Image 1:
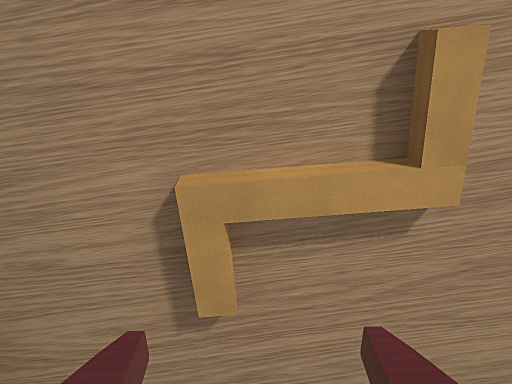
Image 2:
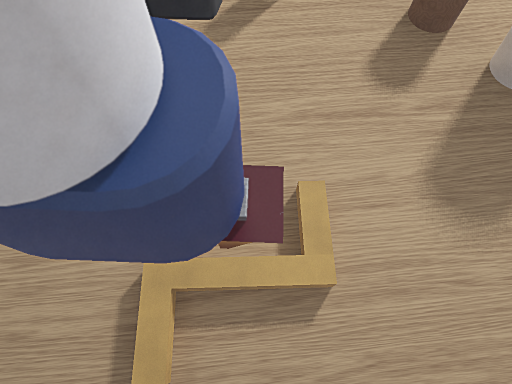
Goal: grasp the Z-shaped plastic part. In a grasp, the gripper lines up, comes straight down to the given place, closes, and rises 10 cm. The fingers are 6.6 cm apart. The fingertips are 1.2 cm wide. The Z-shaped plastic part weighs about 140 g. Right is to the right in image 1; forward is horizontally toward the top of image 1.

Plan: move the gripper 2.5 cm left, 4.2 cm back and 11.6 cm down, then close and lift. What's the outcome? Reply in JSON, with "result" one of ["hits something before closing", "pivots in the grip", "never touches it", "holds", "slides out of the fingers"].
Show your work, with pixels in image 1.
Open fingertips: (165, 250) and (265, 248)
Their height above the table: 1.0 cm
Way in: clear.
The fingers overlap it by 1.0 cm from their tips.
Width at the pads: 2.6 cm
Once gripped, the pads press on it head-on.
Weight: about 140 g
Center of mass: (316, 190), 8.0 cm horizontally from the middle of where it's gripped
The pads can hold that.
Answer: {"result": "holds"}

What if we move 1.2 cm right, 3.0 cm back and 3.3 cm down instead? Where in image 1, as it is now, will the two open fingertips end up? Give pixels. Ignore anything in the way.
(205, 332) and (358, 329)

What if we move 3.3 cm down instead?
(170, 275) and (337, 272)

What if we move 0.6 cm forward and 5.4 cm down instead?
(178, 234) and (327, 232)

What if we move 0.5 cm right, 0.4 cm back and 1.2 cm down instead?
(172, 322) and (364, 318)

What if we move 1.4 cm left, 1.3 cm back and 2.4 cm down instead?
(131, 319) and (302, 315)

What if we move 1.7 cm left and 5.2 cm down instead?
(141, 249) and (289, 246)
